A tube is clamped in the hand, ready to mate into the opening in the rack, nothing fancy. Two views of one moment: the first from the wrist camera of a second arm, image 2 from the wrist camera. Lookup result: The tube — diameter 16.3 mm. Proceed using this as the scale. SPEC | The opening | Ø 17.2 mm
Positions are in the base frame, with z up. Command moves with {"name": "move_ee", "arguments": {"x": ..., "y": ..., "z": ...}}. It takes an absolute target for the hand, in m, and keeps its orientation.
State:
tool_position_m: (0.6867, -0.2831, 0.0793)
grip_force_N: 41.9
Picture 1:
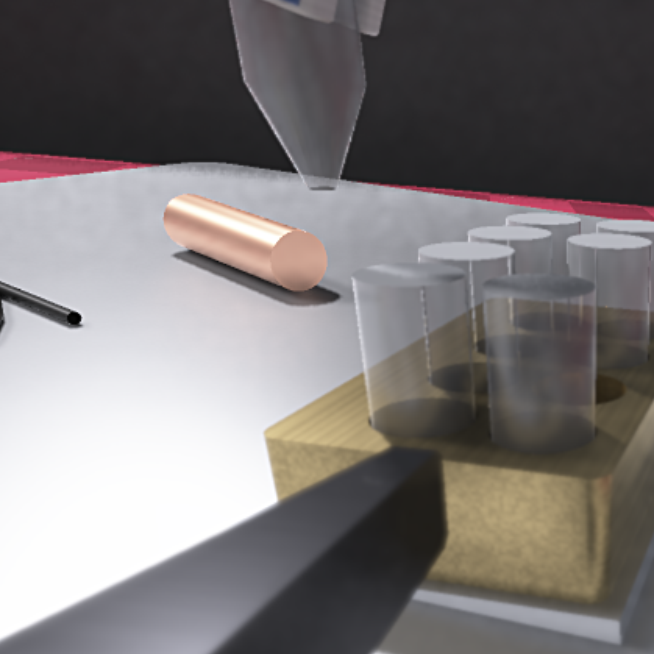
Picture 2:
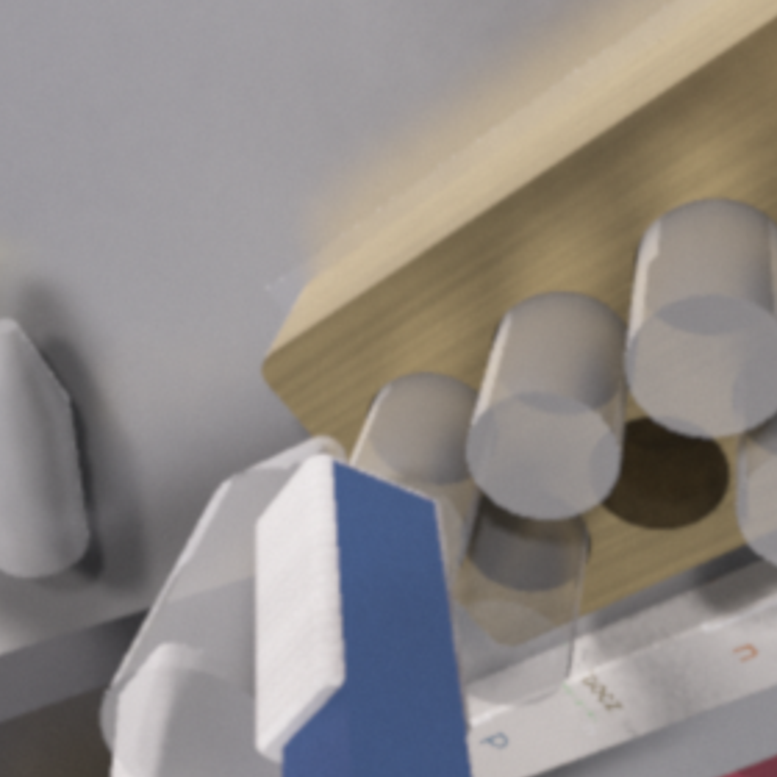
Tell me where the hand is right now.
(0.6867, -0.2831, 0.0793)
